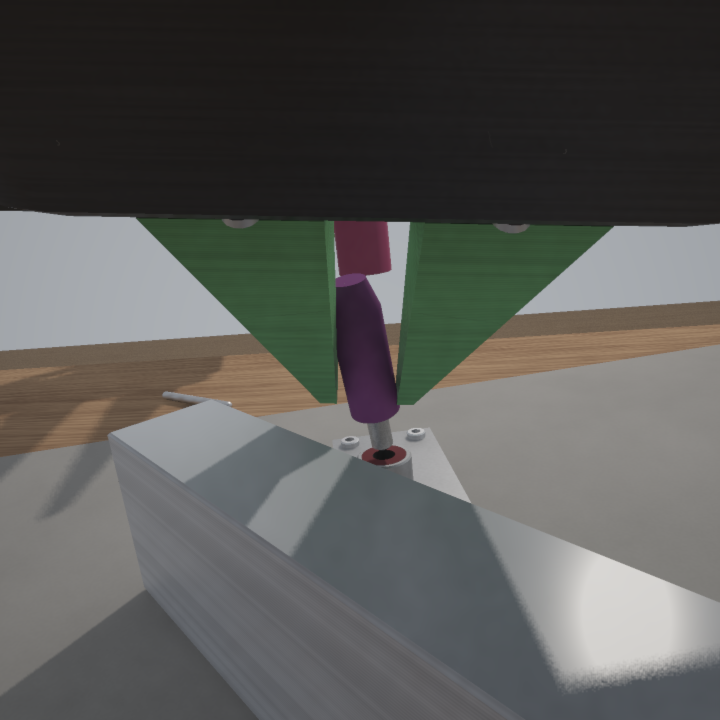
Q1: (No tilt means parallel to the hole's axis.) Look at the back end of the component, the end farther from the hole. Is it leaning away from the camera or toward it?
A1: Toward it
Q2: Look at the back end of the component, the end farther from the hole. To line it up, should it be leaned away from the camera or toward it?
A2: Away
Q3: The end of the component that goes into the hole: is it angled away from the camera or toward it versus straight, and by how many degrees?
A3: Away from the camera, 11°
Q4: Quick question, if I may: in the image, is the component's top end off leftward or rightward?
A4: It is off 5° leftward.
